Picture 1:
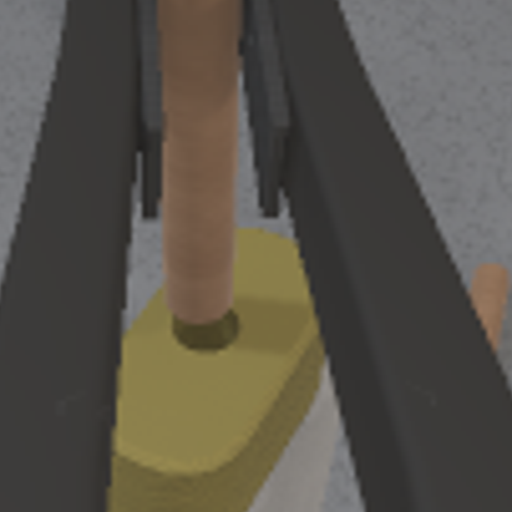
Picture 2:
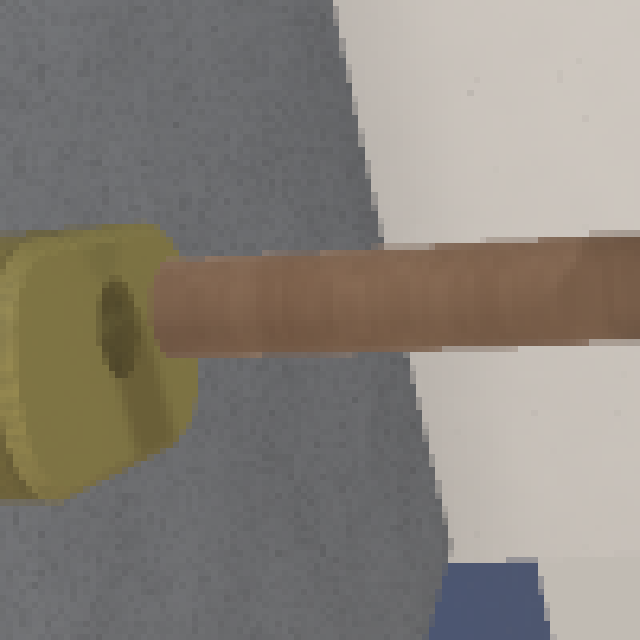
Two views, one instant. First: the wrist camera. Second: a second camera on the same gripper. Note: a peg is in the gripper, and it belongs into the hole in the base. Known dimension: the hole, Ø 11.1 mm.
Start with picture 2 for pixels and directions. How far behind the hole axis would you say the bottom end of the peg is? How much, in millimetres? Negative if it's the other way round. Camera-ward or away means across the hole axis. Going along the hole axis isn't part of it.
0
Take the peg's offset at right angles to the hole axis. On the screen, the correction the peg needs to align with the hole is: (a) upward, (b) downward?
(b) downward
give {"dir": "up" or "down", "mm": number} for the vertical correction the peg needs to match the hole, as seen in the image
{"dir": "down", "mm": 2}
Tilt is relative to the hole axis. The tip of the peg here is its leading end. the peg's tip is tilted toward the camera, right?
no
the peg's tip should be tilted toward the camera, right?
yes
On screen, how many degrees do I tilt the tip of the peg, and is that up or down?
2°, down
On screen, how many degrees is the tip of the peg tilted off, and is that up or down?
2°, up
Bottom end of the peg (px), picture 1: (198, 295)
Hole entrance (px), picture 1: (205, 325)
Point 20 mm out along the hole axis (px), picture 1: (210, 244)
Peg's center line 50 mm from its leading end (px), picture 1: (197, 86)
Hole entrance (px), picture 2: (119, 328)
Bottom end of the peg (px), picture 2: (173, 309)
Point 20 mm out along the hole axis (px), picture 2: (290, 316)
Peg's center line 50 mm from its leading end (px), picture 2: (620, 287)
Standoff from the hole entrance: 7 mm
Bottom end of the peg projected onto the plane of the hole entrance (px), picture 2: (118, 313)
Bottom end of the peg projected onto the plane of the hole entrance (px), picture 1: (197, 320)
